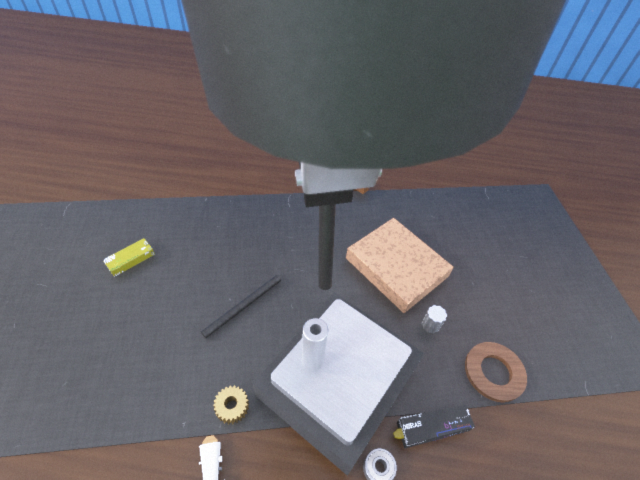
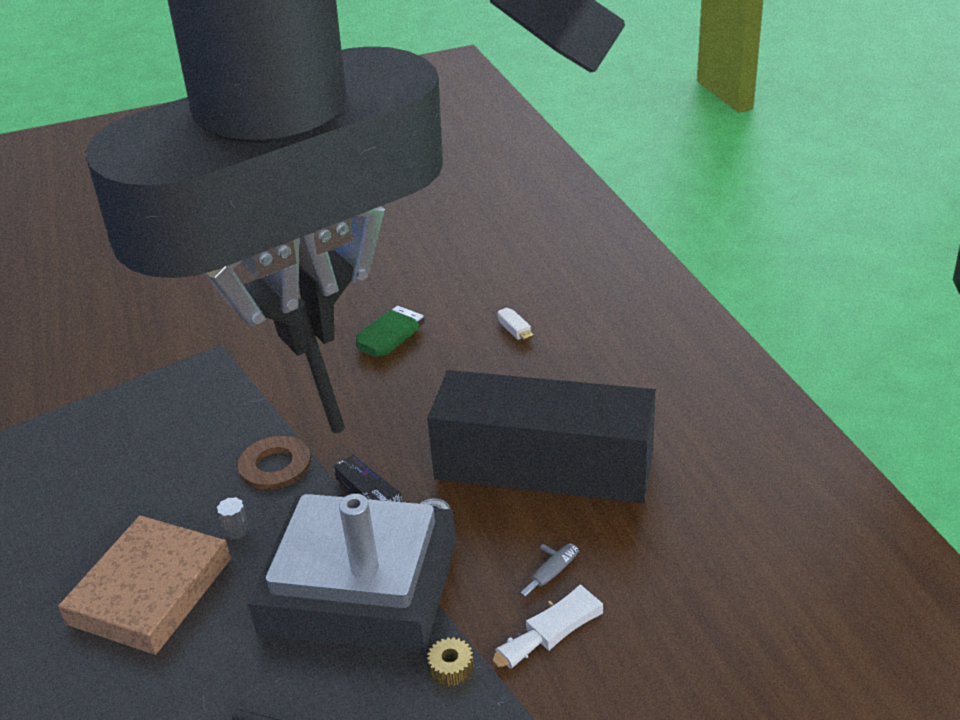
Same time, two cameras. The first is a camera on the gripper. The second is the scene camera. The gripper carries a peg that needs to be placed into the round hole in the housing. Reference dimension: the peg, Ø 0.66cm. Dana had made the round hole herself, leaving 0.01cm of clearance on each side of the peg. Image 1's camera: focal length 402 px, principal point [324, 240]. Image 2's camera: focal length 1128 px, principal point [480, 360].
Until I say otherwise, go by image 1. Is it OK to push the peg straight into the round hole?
Not yet. Tilt the peg's rear end 3° right and 6° to the near side, pivoting on its tip. Move the peg 2.4 mm left and 0.6 mm to the near side. Then push it straight in.

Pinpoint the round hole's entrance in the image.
[315, 329]

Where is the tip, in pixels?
[325, 284]

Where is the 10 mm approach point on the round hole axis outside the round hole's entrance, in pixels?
[316, 321]

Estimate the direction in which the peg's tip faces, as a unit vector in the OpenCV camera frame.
[-0.02, 0.71, 0.70]

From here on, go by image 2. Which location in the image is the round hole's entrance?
[353, 503]

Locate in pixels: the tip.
[337, 428]

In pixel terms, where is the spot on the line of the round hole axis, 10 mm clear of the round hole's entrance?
[350, 488]

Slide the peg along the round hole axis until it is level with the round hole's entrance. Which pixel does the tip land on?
[350, 500]

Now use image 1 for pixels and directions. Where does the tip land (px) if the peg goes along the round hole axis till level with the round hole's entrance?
[320, 328]

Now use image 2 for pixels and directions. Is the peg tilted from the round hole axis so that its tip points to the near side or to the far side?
Far side

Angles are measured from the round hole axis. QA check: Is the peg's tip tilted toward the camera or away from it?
The tip is tilted 4° away from the camera.
